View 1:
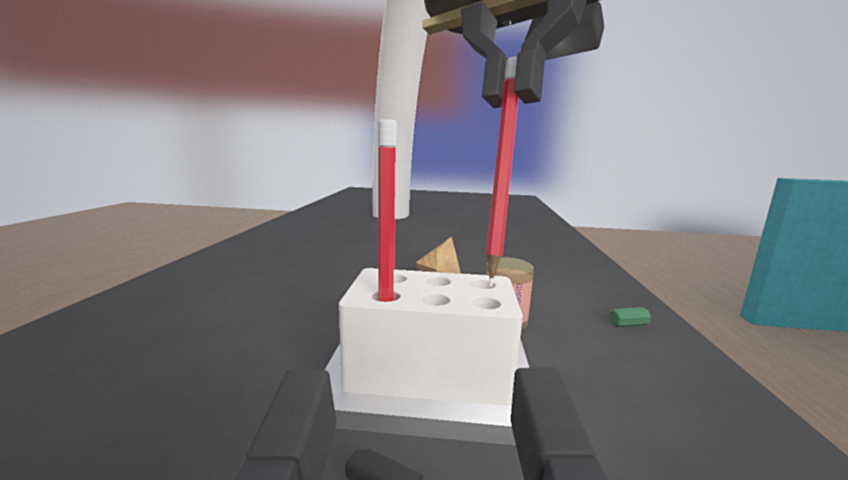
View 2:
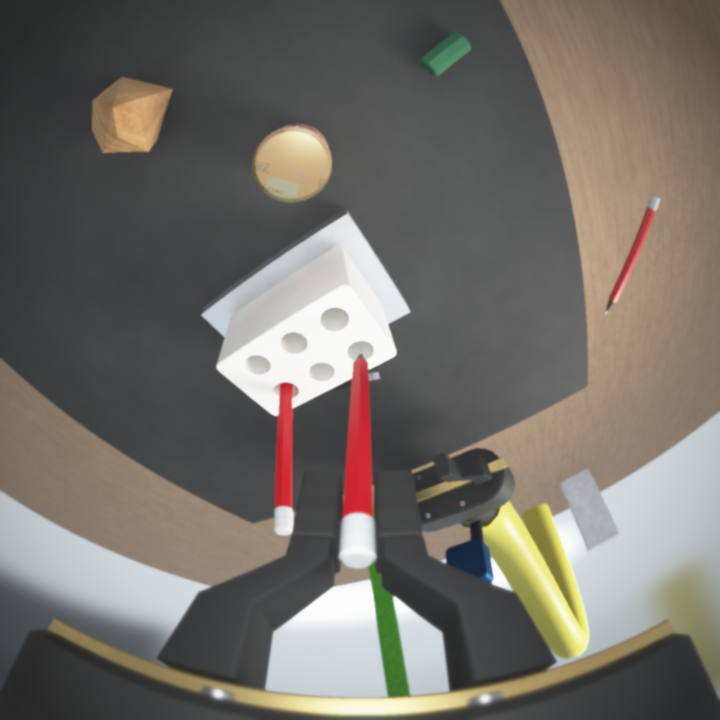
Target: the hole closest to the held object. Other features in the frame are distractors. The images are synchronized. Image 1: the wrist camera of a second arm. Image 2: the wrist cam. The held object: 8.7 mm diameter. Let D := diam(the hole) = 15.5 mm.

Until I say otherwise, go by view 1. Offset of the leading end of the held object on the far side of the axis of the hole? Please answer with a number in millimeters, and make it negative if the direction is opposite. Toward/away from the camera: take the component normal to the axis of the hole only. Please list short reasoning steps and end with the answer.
View 1: leading end at (490, 286), hole at (486, 302)
View 2: leading end at (360, 352), hole at (360, 351)
Let g be the gap along the axis, d the offset away from view 1's camera, and s the offset to the right in view 1
s ≈ 1.7 mm
In view 1 it looks 8.8 mm out along the axis: 0.91 g + 0.4 d = 8.8
In view 2 it looks 0.6 mm out along the axis: 0.65 g - 0.73 d - 0.22 s = 0.6
Solving: g = 7.4 mm, d = 5.2 mm
So: 5.2
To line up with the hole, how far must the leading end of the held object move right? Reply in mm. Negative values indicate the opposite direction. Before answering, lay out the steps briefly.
Leading end at (490, 286), hole at (486, 302)
Gap along the axis ≈ 7.4 mm
Pushed straight in, it lands at (489, 299)
Its miss has a component of 3.3 px right
Scale that way ≈ 1.9 px/mm
Offset = 3.3 / 1.9 = 1.7 mm
So: -1.7
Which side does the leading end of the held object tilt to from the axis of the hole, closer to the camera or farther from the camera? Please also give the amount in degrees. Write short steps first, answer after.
If it were straight, the held object would be seen about 69° from end-on
It's seen about 88° from end-on
Its tail end leans 88 - 69 = 19° farther from the camera, so its leading end points closer to the camera
So: closer, 19 deg
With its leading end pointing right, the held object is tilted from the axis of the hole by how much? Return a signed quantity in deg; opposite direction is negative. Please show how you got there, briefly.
Leading end at (490, 286)
50 mm back along its center line: (500, 194)
If it were straight, that would be at (498, 193)
The difference has a component of 2.1 px right
At about 1.95 px/mm, that's 2.1 / 1.95 = 1.1 mm
Its tail end leans asin(1.1 / 50) = 1° that way, so its leading end points left
So: -1
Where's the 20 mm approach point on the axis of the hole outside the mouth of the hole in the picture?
(489, 266)
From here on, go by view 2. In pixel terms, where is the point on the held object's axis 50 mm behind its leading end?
(360, 399)
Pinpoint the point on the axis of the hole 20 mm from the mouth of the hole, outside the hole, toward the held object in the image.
(364, 376)
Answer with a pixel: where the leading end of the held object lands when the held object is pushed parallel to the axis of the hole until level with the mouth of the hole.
(359, 344)
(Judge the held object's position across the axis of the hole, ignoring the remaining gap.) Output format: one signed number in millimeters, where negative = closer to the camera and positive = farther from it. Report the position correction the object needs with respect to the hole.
5.5
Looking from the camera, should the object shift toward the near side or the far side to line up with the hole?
Far side
